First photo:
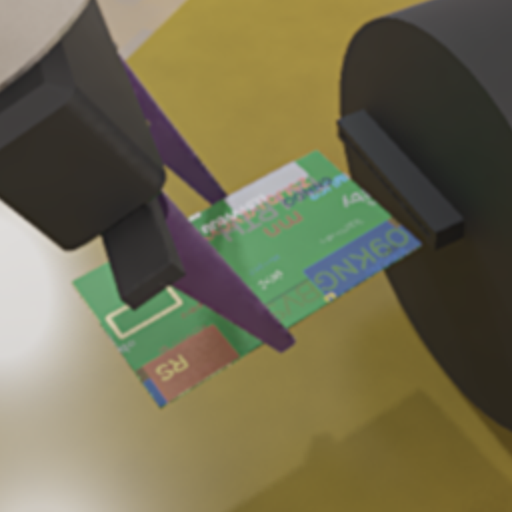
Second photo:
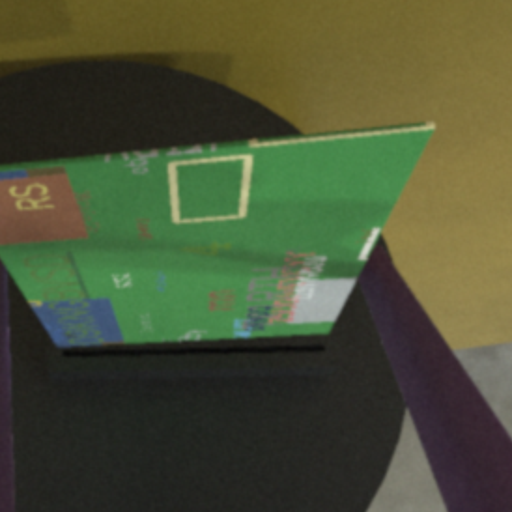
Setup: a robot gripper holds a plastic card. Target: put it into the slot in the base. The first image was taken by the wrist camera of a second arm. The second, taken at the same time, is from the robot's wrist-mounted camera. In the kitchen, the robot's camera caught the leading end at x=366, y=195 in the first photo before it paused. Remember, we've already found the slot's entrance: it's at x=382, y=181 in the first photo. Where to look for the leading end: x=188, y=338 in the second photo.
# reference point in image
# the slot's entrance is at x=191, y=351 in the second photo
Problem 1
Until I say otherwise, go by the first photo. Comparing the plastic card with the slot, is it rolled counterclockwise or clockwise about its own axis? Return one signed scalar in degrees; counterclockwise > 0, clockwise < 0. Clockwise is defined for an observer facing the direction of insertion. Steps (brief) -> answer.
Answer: Across its leading end, its midline runs from x=319, y=152 to x=418, y=241
Matched to the slot, that would run from x=319, y=152 to x=418, y=241
So it's rolled about 0°
Final answer: 0
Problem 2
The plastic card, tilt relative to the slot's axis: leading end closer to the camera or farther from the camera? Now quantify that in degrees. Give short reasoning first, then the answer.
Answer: If it were straight, the plastic card would be seen about 70° from end-on
It's seen about 67° from end-on
Its back end leans 70 - 67 = 3° closer to the camera, so its leading end points farther from the camera
Final answer: 3° farther
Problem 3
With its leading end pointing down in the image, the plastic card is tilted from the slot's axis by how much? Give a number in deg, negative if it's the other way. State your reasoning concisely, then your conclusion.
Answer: Leading end at x=366, y=195
50 mm back along its center line: x=227, y=275
If it were straight, that would be at x=216, y=257
The difference has a component of 20.5 px down in the image
At about 3.48 px/mm, that's 20.5 / 3.48 = 5.9 mm
Its back end leans asin(5.9 / 50) = 7° that way, so its leading end points up in the image
Final answer: -7
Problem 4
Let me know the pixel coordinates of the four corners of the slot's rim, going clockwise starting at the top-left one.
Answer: x=342, y=133, x=427, y=232, x=427, y=235, x=342, y=136
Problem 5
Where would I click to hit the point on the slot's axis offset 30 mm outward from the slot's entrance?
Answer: x=296, y=217
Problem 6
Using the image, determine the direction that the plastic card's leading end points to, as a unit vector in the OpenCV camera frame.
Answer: [0.78, -0.40, 0.48]
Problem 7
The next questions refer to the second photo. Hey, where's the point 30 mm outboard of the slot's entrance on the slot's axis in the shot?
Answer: x=211, y=317
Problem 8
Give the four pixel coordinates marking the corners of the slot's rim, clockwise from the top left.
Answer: x=66, y=350, x=320, y=344, x=320, y=351, x=66, y=357
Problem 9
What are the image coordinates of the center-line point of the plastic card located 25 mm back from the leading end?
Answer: x=185, y=303
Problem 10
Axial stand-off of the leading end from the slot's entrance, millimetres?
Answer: 6.6 mm
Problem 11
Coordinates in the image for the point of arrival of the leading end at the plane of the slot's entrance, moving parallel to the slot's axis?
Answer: x=184, y=345
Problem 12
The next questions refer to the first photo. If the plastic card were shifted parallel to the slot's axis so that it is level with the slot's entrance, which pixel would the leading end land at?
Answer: x=385, y=187
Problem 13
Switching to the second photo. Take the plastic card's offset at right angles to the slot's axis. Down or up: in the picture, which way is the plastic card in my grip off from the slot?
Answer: up
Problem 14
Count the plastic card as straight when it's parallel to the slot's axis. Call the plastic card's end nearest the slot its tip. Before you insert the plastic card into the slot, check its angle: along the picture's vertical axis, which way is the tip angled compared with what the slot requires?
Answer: Down
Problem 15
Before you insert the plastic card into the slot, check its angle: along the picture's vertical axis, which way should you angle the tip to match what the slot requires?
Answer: Up
